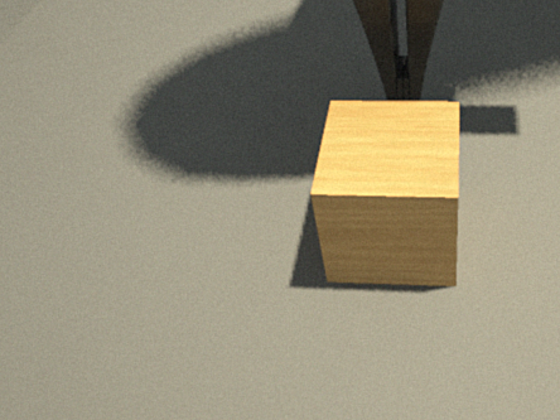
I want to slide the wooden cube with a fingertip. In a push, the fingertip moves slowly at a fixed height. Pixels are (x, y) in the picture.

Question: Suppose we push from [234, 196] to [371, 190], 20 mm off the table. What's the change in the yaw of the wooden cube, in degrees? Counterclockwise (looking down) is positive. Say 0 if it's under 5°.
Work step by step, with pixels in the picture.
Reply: In the picture, it goes mostly right.
The center of mass is at [392, 192].
The push's line passes through the center of mass.
Pushing right, through the center of mass, slides it with almost no turn.
Answer: 0
